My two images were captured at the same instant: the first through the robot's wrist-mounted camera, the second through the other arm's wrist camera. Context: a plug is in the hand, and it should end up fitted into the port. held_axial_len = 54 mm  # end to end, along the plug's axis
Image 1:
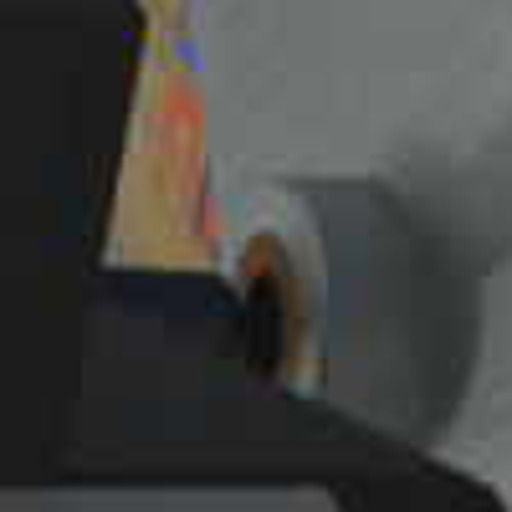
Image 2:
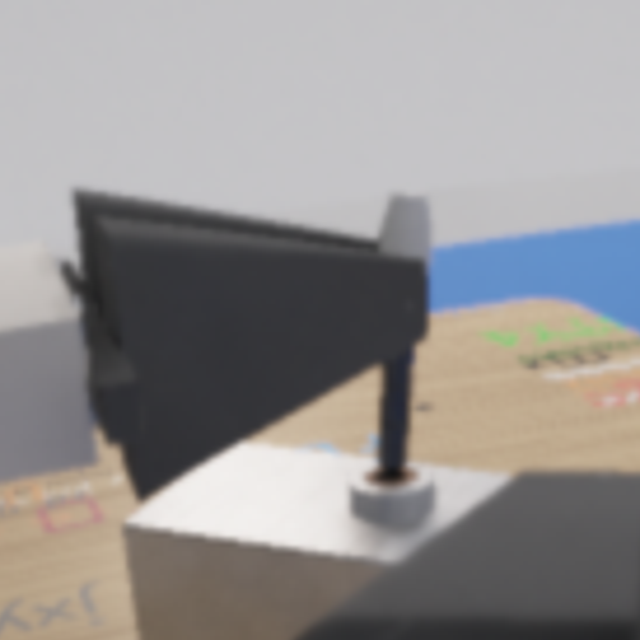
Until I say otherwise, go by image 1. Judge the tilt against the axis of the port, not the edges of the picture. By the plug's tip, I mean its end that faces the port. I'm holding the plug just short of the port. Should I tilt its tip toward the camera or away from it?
Away from the camera.
